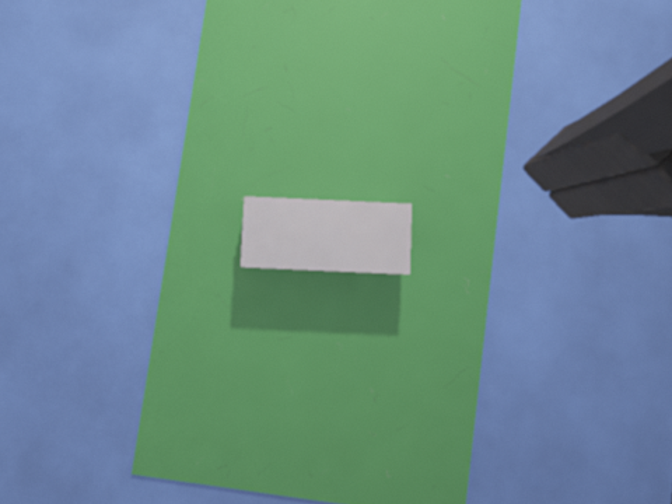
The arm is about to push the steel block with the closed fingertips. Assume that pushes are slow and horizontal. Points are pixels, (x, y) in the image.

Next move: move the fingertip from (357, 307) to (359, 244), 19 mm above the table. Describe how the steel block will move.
It slides, and turns counterclockwise by about 25° (seen from above).
